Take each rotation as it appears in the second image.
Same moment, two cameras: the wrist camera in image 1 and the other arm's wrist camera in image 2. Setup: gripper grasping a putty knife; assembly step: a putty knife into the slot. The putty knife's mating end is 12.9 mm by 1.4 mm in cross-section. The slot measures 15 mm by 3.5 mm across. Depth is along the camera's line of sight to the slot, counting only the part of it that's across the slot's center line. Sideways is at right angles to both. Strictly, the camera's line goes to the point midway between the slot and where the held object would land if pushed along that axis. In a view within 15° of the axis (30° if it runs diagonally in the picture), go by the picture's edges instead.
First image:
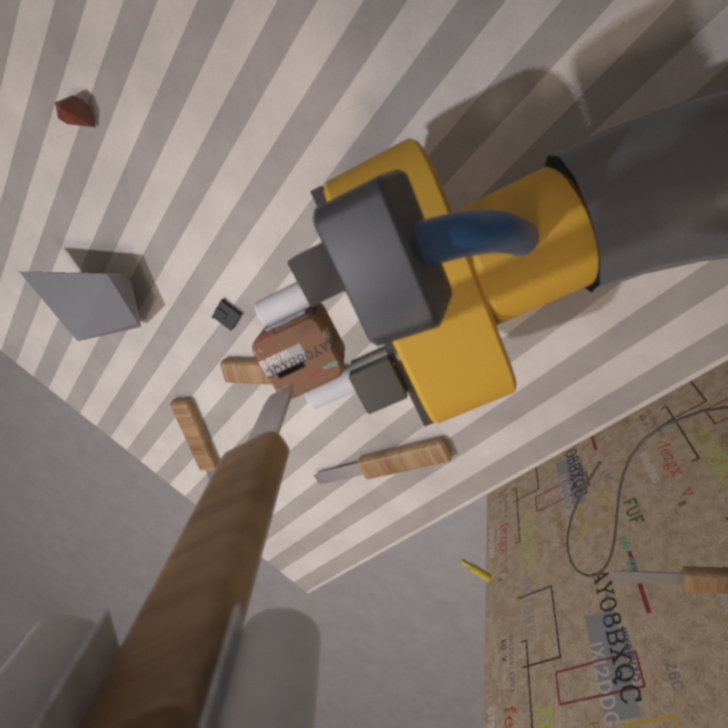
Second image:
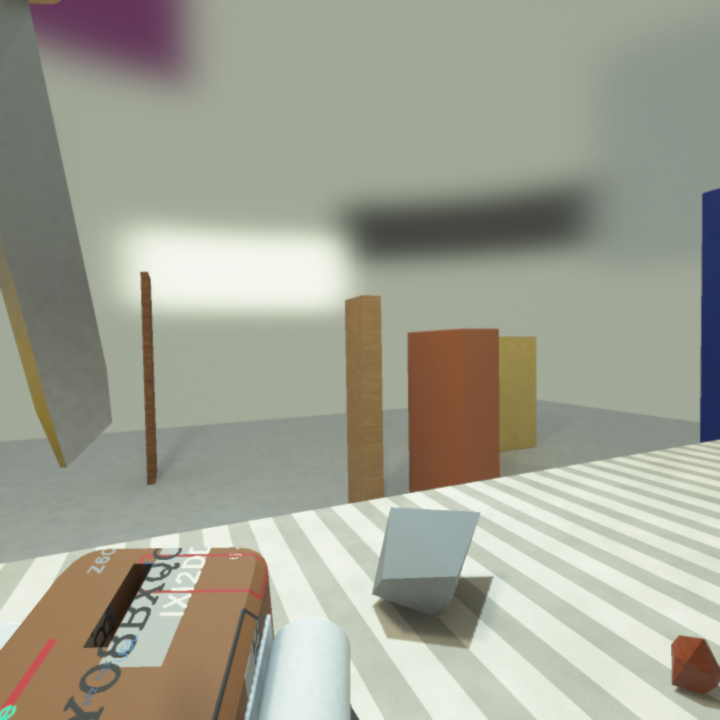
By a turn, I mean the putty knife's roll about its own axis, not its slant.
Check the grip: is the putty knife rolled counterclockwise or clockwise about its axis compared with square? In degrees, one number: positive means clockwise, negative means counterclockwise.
-27
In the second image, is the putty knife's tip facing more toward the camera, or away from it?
away
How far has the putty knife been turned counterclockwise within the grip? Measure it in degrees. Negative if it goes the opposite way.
27
